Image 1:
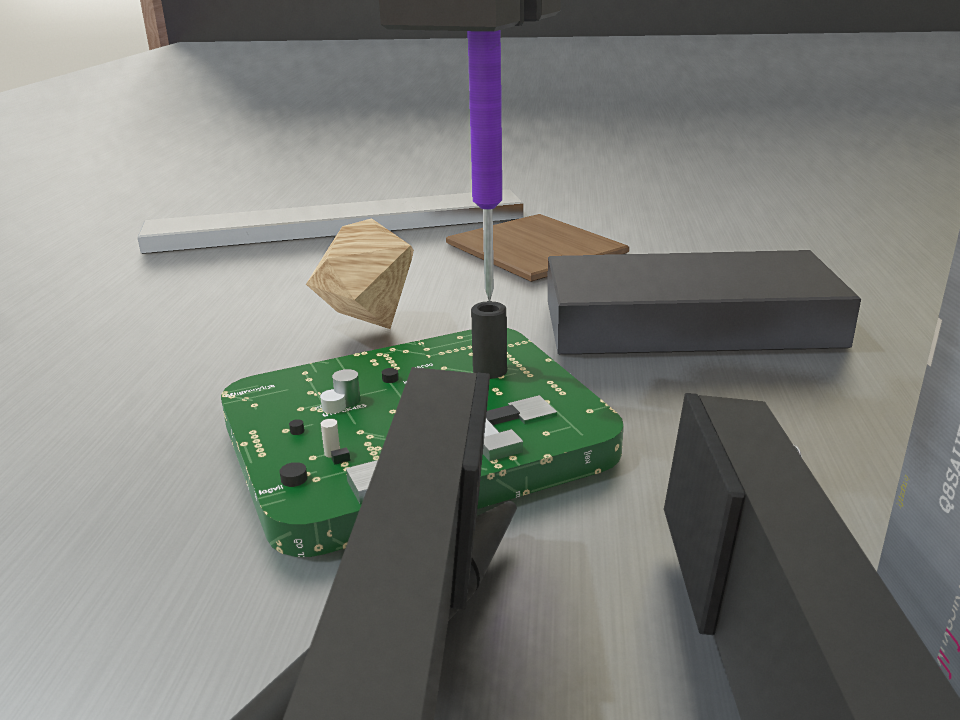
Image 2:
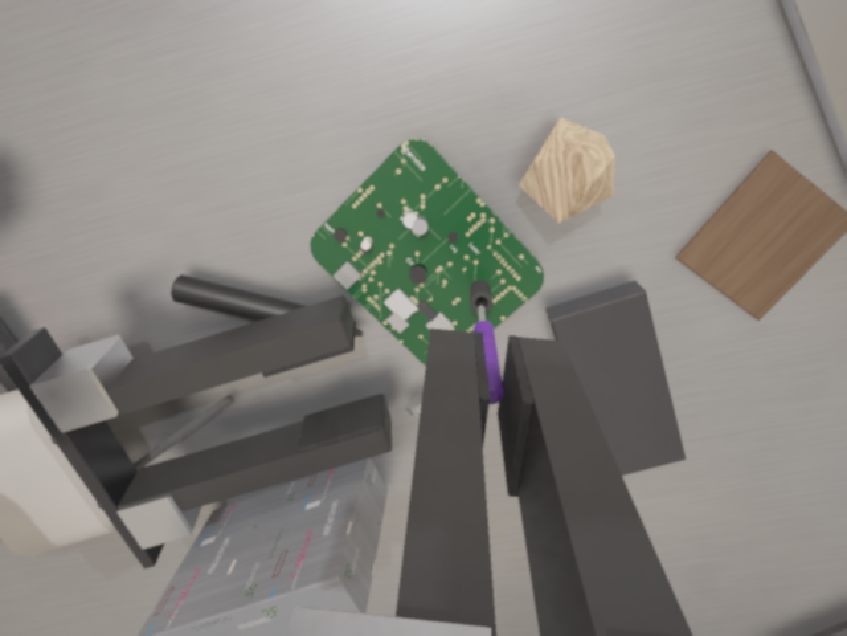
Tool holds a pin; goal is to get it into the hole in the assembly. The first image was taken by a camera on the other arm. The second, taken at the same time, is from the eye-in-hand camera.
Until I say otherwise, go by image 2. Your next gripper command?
It's lined up and straight, so push it straight in.
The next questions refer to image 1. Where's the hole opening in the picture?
(488, 307)
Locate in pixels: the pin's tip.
(489, 301)
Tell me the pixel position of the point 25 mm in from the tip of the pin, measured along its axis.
(487, 196)
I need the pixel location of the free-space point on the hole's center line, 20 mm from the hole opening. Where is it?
(487, 225)
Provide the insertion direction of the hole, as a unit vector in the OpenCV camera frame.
[0.02, 0.89, 0.45]
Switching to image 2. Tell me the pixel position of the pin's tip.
(480, 305)
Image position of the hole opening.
(481, 303)
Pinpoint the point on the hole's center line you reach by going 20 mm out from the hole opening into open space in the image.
(484, 322)
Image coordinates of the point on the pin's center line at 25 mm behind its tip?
(483, 330)
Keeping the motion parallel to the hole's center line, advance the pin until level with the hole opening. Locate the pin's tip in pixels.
(480, 304)
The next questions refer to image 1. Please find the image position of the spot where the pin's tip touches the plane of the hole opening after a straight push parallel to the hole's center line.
(489, 308)
